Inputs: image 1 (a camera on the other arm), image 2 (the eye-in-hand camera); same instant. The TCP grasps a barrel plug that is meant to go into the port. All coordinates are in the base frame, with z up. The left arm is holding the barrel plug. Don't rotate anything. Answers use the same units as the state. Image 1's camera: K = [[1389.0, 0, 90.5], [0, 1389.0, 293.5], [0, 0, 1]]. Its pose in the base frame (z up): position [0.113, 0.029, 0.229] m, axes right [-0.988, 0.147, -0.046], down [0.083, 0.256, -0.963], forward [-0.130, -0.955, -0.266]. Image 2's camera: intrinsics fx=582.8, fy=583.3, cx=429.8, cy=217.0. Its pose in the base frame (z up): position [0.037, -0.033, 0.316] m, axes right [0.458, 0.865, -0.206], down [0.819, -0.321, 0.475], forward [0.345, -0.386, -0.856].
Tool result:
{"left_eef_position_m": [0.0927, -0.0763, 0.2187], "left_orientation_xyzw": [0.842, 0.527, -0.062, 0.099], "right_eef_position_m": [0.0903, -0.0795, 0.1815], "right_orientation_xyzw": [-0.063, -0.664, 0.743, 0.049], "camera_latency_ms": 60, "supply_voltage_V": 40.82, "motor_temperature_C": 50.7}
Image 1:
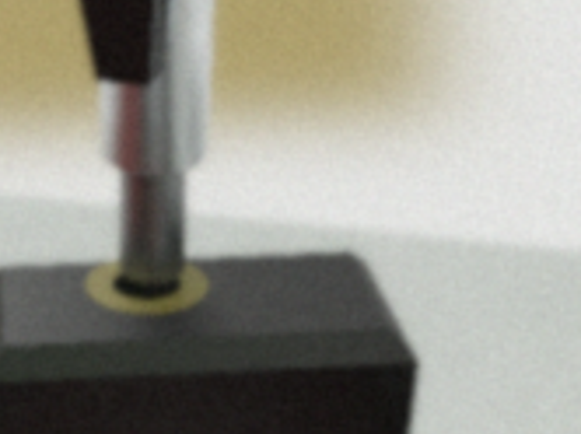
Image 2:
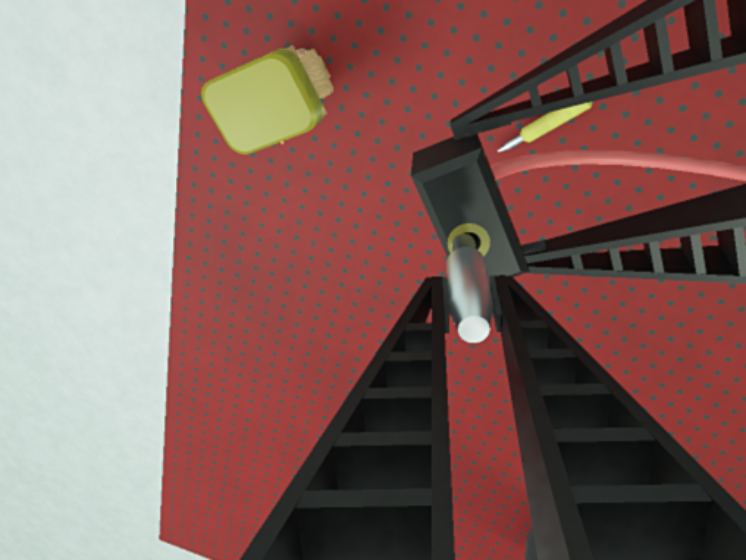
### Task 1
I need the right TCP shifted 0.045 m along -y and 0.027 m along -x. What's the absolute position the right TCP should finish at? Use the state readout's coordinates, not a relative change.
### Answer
[0.0633, -0.1245, 0.1815]
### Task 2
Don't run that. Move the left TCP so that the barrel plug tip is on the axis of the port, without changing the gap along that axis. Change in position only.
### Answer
[0.0007, 0.0011, -0.0003]
